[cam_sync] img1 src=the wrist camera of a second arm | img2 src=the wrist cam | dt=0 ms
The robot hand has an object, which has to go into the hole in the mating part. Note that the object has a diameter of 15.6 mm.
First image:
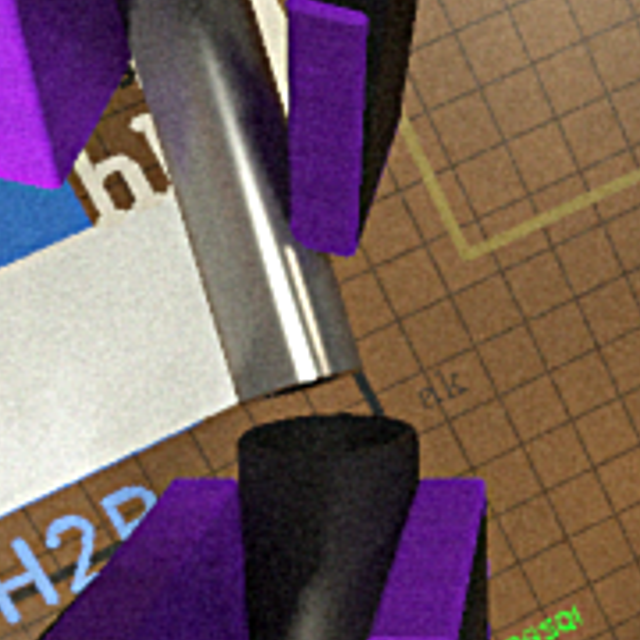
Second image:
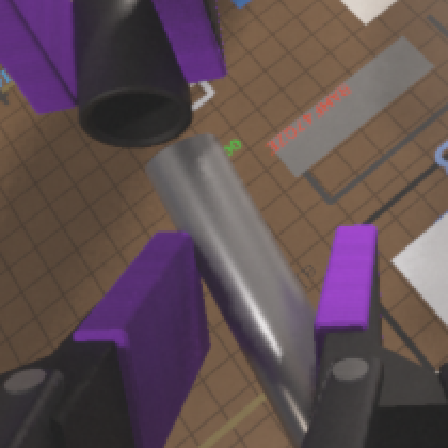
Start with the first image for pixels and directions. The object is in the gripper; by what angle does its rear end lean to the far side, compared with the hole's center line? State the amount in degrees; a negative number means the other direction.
16
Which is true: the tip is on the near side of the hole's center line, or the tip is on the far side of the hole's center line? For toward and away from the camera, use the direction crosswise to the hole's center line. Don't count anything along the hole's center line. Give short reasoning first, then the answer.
The first image: tip at (302, 386), hole at (328, 433)
The second image: tip at (182, 155), hole at (137, 120)
Let g be the gap along the axis, d the offset away from the first image's camera, and s the offset to the right in the first image
s ≈ -2.7 mm
In the first image it looks 5.9 mm out along the axis: 0.97 g + 0.24 d = 5.9
In the second image it looks 7.7 mm across the axis (right is positive): 0.47 d - 0.88 s = 7.7
Solving: g = 3.3 mm, d = 11.3 mm
=> far side
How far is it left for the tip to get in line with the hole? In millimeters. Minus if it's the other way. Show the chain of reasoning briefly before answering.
Tip at (302, 386), hole at (328, 433)
Gap along the axis ≈ 3.2 mm
Pushed straight in, it lands at (303, 411)
Its miss has a component of 23.8 px left
Scale that way ≈ 8.67 px/mm
Offset = 23.8 / 8.67 = 2.7 mm
=> -2.7
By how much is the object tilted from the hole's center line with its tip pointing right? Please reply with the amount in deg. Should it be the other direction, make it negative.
14
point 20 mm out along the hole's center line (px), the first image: (320, 258)
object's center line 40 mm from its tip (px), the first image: (207, 74)
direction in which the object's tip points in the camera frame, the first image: [0.29, 0.96, -0.01]
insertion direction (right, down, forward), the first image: [0.00, 0.98, 0.21]
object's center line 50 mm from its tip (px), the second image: (303, 375)
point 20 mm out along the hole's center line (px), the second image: (146, 213)
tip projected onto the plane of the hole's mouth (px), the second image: (180, 142)
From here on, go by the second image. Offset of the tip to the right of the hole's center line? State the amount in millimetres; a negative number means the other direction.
7.5
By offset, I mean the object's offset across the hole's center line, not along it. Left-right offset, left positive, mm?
-7.5 mm
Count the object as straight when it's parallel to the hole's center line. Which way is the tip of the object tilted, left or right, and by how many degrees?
Left, 20 degrees
